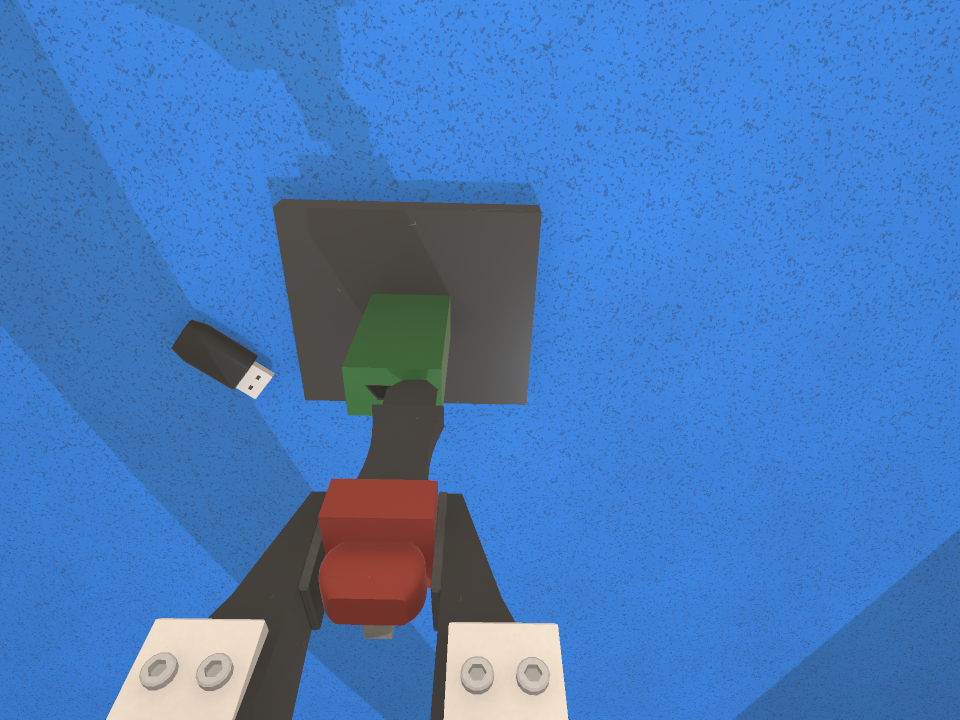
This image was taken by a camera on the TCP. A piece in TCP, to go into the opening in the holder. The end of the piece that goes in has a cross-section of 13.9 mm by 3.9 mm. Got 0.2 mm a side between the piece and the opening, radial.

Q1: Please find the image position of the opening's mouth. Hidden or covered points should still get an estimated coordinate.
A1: [393, 392]

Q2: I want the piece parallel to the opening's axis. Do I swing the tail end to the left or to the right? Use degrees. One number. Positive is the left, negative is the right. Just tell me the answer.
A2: 0

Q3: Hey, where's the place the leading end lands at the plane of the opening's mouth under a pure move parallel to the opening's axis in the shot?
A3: [415, 381]

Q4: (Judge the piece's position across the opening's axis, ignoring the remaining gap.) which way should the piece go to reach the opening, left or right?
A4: left

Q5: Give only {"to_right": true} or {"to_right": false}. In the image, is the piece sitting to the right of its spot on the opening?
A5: {"to_right": true}

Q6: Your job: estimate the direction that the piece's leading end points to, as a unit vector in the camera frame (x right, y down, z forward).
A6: [0.02, -0.52, 0.86]

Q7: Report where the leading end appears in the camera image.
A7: [415, 382]

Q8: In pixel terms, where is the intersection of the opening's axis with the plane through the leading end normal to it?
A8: [393, 393]

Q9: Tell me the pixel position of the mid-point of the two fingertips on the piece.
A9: [390, 511]

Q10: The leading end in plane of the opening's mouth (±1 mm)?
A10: yes

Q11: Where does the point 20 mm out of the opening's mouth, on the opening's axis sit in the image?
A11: [382, 436]

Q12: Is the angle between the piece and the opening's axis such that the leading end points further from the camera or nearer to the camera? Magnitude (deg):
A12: 0°

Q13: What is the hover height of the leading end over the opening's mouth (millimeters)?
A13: 0 mm

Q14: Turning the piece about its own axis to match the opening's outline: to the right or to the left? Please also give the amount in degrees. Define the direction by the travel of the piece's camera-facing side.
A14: right, 1°

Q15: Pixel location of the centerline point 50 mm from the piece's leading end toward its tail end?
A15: [387, 515]

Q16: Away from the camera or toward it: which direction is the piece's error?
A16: Toward the camera.

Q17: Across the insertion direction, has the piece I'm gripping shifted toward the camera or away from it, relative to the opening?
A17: It has shifted toward the camera.
